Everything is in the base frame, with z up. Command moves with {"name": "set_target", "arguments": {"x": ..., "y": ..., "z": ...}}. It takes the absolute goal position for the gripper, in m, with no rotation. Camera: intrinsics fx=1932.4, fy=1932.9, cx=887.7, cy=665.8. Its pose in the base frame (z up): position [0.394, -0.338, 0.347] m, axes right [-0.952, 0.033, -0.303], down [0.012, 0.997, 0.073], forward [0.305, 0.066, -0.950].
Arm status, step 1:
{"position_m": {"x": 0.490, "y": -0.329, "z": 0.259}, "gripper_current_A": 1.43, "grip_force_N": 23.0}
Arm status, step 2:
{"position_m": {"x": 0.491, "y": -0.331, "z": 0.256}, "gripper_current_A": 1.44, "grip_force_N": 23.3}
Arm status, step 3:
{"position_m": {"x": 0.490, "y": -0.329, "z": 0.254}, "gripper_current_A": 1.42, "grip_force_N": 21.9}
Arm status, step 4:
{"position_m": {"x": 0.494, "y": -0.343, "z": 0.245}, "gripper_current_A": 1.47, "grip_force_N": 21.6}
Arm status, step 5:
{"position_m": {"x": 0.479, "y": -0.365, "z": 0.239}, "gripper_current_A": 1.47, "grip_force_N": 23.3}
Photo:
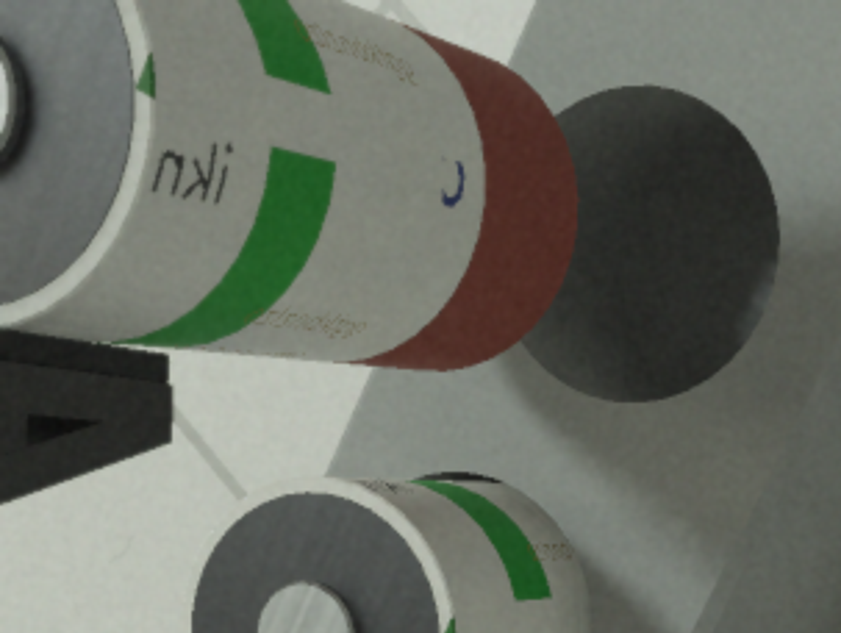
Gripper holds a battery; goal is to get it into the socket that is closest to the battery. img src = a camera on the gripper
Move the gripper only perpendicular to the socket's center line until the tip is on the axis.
{"name": "set_target", "arguments": {"x": 0.469, "y": -0.364, "z": 0.239}}
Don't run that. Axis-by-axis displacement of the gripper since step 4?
{"x": -0.015, "y": -0.022, "z": -0.006}
